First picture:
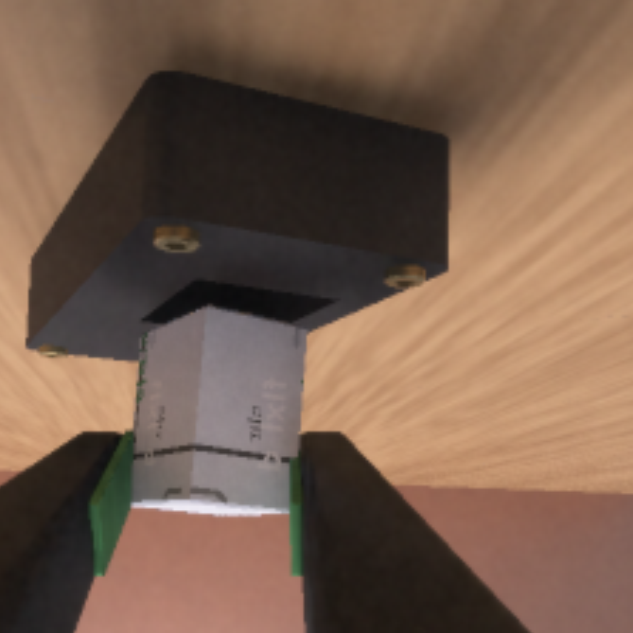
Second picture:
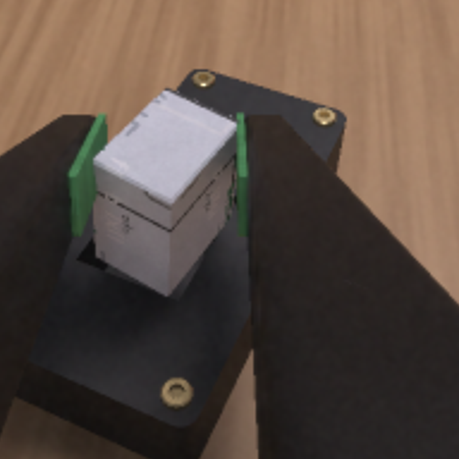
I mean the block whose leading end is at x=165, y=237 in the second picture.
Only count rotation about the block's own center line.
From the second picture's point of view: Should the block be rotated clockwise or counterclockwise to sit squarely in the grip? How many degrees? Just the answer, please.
31° counterclockwise

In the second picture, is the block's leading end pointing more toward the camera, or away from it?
away

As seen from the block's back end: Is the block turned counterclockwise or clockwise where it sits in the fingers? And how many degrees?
31° clockwise
